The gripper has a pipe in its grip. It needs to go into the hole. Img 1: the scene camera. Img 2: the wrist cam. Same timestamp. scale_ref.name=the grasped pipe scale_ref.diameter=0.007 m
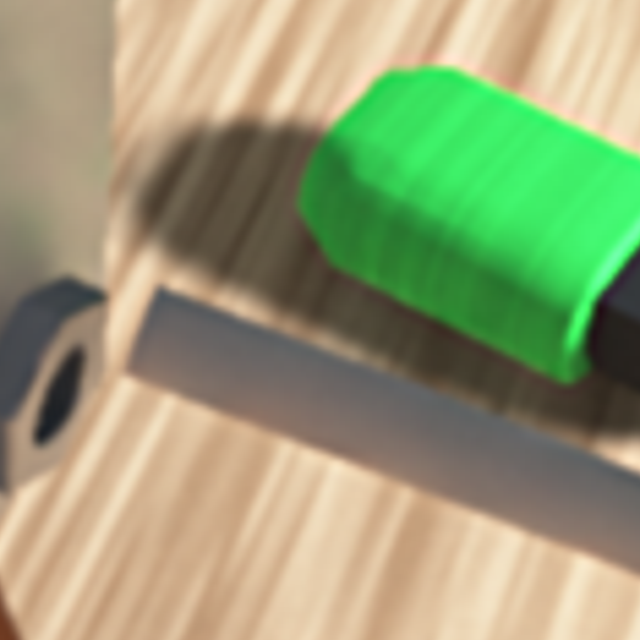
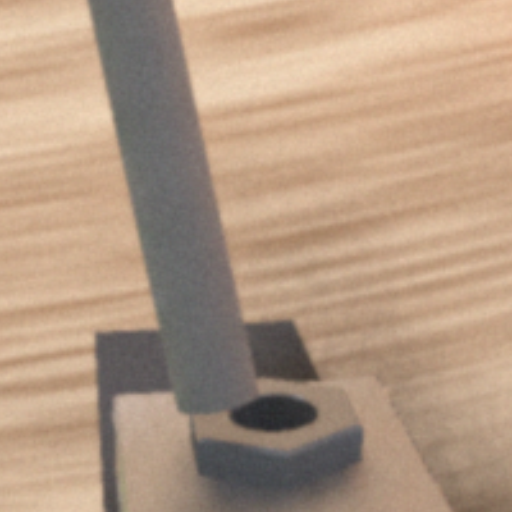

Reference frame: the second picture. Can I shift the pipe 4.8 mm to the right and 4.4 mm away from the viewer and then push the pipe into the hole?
No. Tilt the pipe's back end 11° to the right and 8° toward the viewer, pivoting on its tip. Then make that move, and push it straight in.
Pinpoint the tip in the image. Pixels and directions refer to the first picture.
(140, 329)
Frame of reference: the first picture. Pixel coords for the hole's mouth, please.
(62, 395)
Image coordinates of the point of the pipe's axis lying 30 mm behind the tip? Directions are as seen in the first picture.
(533, 482)
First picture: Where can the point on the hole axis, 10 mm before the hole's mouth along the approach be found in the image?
(185, 449)
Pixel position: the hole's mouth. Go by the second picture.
(274, 412)
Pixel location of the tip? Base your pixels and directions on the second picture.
(218, 400)
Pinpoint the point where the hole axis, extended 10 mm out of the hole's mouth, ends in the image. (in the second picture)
(272, 309)
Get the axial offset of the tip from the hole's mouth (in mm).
3.4 mm
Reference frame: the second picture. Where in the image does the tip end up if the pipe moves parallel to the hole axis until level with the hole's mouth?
(218, 435)
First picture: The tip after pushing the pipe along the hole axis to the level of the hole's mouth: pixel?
(99, 312)
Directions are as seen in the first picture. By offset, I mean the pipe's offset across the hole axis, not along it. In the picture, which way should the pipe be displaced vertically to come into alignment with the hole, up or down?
Down
